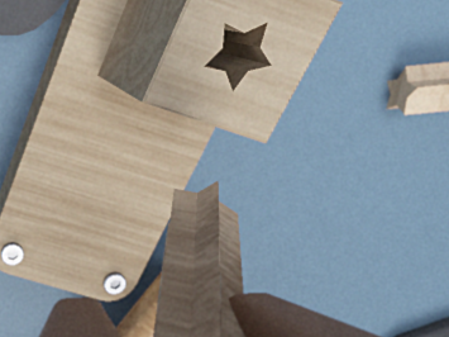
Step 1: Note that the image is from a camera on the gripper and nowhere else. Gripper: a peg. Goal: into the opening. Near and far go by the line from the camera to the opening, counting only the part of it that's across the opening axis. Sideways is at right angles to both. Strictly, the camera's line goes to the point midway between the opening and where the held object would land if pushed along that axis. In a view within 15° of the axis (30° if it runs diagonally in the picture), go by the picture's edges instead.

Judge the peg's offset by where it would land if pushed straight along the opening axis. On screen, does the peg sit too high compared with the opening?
No
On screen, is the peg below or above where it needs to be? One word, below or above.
below
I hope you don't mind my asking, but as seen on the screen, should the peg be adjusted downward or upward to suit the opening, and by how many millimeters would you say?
Upward, 21 mm
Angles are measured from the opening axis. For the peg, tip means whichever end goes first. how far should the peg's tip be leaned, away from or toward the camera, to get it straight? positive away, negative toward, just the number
-16°
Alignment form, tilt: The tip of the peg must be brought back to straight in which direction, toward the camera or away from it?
The tip must be brought back 16° toward the camera.
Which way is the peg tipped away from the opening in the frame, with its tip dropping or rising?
rising
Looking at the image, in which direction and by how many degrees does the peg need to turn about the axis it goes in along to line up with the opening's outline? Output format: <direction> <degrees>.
clockwise 19
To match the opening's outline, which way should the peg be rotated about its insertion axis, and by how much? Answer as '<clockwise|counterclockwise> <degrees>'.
clockwise 19
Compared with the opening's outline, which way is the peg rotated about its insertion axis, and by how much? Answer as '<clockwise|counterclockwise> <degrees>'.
counterclockwise 19
